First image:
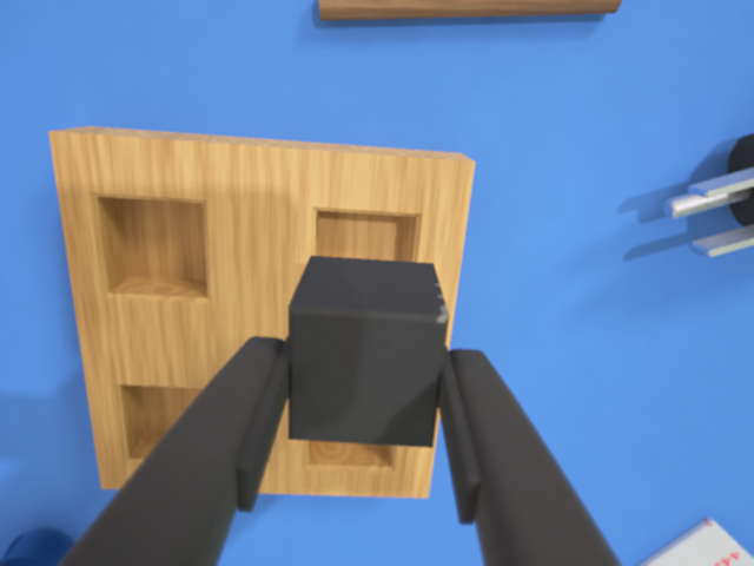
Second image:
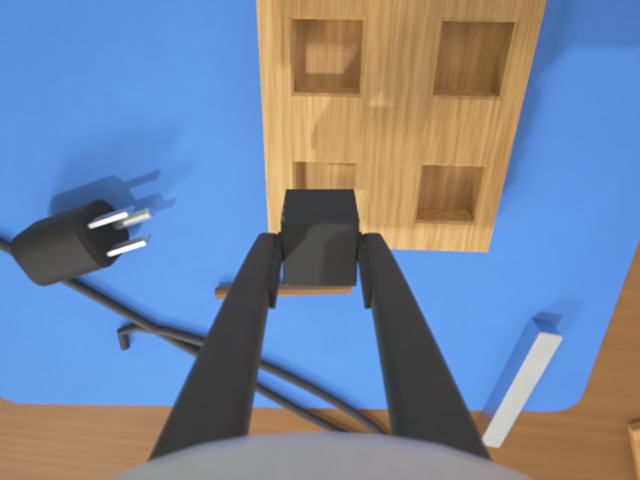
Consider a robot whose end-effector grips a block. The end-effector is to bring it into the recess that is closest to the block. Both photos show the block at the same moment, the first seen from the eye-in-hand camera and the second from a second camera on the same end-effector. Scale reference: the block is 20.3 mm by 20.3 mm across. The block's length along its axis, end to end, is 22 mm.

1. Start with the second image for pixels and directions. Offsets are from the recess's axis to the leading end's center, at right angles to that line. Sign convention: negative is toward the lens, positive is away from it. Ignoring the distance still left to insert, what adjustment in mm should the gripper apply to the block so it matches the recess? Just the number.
1.0

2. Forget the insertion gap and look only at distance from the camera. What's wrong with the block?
Too close to the camera.

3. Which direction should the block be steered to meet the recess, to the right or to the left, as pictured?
It should be steered to the right.

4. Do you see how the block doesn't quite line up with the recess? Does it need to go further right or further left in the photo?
It needs to go further right.

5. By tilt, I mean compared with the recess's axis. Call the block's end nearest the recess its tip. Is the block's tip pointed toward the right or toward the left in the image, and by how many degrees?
Toward the left, 3°
